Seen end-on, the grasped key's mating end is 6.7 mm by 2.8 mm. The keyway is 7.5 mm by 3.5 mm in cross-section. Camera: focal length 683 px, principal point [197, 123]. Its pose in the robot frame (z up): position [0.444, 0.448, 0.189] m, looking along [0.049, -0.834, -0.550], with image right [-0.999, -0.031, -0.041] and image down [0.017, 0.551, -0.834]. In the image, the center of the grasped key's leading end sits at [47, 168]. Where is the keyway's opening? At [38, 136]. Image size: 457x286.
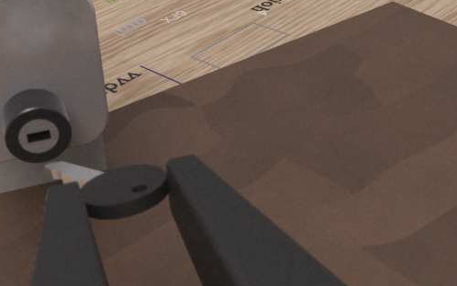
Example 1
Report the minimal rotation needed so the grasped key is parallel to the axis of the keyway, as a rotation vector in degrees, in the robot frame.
[-15, -5, -29]

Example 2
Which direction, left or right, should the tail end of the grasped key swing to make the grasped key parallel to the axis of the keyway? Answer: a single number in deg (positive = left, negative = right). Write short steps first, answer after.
Leading end at [47, 168]
30 mm back along its center line: [112, 187]
If it were straight, that would be at [64, 237]
The difference has a component of 58.7 px right
At about 4.05 px/mm, that's 58.7 / 4.05 = 14.5 mm
Its tail end leans asin(14.5 / 30) = 29° that way, so its leading end points left
=> 29

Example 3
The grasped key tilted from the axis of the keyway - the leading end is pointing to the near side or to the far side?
far side

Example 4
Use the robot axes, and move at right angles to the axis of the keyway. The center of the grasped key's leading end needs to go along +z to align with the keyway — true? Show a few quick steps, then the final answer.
Move right ≈ -0.4 mm, along [-0.94, -0.34, 0.02]
Move to the far side ≈ 6.7 mm, along [-0.02, -0.01, -1.00]
z: -0.4 × 0.02 + 6.7 × -1.0 = -6.7 mm
=> no

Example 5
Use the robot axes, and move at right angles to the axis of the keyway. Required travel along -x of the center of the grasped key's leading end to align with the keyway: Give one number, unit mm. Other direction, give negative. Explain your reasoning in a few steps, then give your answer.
Move right ≈ -0.4 mm, along [-0.94, -0.34, 0.02]
Move to the far side ≈ 6.7 mm, along [-0.02, -0.01, -1.00]
x: -0.4 × -0.94 + 6.7 × -0.02 = 0.2 mm
=> -0.2

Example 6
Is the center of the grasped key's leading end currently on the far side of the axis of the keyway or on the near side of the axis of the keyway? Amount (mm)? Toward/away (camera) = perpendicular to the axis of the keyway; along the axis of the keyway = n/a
6.7 mm to the near side

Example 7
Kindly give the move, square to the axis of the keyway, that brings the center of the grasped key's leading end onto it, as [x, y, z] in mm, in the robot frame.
[0.3, 0.1, -6.7]

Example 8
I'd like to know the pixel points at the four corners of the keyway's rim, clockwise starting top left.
[26, 134], [49, 129], [51, 138], [28, 143]

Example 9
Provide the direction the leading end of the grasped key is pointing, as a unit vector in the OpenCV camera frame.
[-0.70, -0.11, 0.71]
